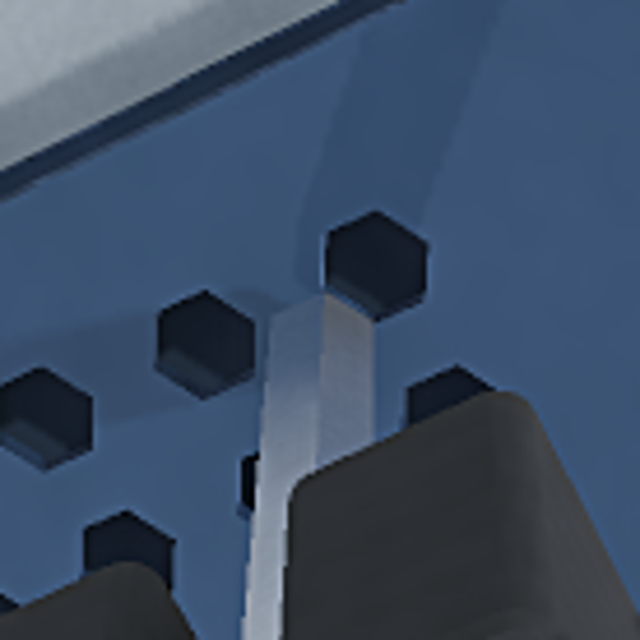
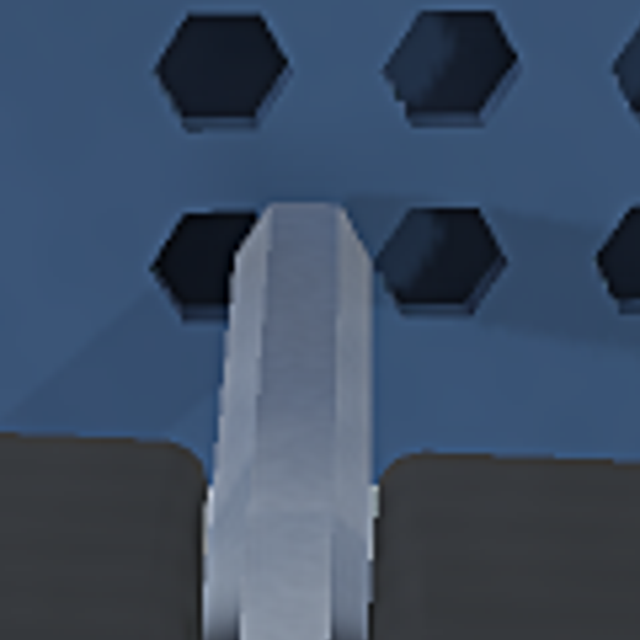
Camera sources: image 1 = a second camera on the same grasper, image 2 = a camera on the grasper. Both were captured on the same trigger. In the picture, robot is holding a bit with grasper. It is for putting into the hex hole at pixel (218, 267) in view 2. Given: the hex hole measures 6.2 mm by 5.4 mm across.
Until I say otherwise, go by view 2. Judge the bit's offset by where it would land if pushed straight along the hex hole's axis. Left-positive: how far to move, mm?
3.8 mm
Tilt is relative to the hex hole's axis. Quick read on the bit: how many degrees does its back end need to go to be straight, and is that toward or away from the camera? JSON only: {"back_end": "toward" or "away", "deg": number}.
{"back_end": "away", "deg": 5}
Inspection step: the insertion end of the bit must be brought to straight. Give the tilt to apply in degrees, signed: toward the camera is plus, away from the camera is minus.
5°
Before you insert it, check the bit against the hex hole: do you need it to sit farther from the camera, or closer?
Farther
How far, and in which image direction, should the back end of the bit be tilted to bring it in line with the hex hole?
6° to the right
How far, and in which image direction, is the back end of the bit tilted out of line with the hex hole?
6° to the left
